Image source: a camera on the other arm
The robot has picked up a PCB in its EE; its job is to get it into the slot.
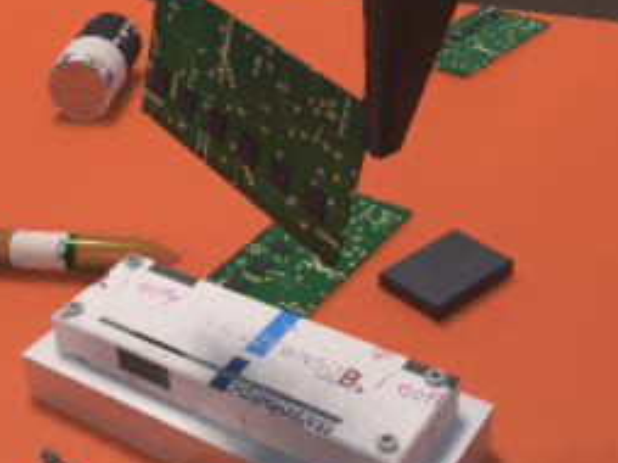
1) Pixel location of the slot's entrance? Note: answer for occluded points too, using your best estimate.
(212, 366)
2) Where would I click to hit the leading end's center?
(229, 182)
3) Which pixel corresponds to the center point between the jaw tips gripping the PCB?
(255, 64)
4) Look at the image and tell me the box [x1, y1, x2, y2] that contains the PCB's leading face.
[144, 113, 330, 265]
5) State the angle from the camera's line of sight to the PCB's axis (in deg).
60°
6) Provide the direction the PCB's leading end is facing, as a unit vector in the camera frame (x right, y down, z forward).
[-0.18, 0.86, 0.48]
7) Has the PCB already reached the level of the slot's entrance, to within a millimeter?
no
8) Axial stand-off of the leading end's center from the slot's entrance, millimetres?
61 mm
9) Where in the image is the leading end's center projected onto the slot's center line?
(198, 195)
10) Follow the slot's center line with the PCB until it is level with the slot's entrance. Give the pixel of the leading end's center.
(240, 351)
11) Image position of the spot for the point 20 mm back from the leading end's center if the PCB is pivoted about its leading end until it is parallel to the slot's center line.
(225, 118)
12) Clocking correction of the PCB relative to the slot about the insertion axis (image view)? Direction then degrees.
CCW 18 deg
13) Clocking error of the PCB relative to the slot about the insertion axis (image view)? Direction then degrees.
CW 18 deg
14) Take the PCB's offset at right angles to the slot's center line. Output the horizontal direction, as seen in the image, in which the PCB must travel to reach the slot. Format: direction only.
left
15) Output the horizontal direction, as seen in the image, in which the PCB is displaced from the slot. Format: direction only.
right
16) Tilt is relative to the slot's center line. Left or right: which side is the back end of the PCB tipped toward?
Right
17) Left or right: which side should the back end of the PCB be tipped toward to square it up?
Left
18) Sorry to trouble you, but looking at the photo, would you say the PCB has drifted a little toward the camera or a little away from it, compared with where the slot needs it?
away
